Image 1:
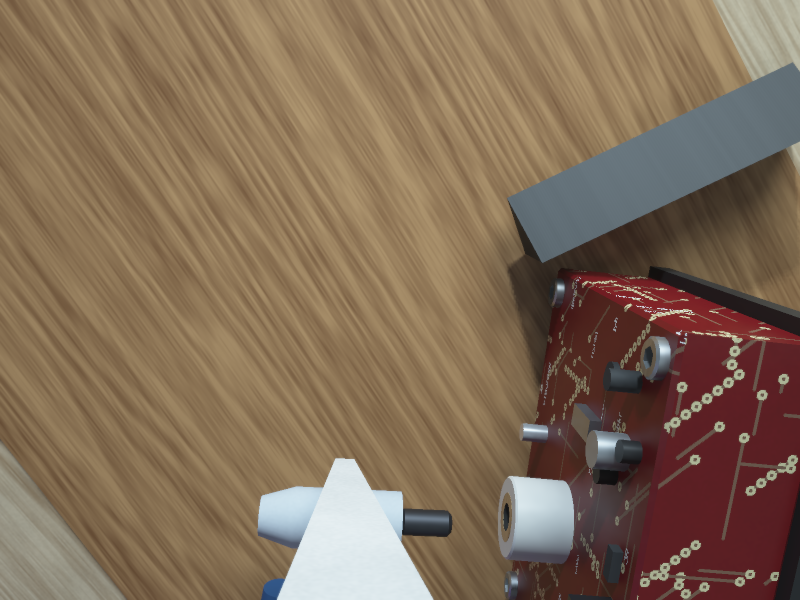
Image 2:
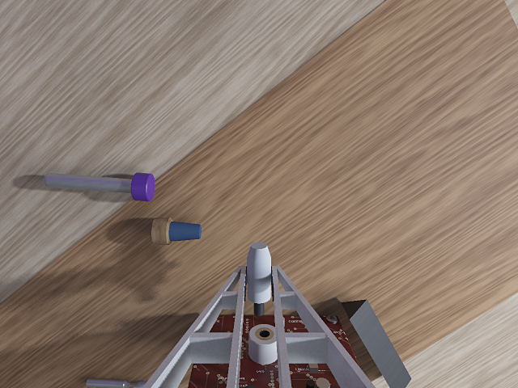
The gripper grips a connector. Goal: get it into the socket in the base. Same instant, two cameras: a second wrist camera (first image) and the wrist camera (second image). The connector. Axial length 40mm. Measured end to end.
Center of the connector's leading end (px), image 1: [450, 523]
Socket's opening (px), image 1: [506, 516]
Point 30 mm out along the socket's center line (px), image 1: [365, 505]
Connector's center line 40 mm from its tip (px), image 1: [261, 515]
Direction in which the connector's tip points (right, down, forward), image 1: [0.99, 0.07, 0.10]
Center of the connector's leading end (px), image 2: [259, 314]
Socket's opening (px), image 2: [264, 333]
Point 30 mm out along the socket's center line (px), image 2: [266, 284]
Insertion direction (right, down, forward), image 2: [-0.03, 0.97, 0.25]
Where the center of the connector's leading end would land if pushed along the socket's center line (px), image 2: [258, 332]
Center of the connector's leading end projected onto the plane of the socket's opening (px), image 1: [503, 528]
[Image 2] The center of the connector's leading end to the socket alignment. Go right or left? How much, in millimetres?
Right, 3.3 mm
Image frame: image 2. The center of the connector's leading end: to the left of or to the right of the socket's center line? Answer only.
Left
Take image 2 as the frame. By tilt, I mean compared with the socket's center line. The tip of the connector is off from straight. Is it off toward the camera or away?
away
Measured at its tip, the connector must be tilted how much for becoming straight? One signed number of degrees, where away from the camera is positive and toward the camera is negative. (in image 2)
-2°
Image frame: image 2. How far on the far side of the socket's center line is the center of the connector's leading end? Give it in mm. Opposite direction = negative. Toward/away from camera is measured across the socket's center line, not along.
+1.1
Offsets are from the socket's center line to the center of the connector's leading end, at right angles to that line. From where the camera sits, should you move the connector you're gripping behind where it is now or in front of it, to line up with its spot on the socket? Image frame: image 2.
In front
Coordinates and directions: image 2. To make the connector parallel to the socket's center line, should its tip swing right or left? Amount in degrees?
Left, 1°
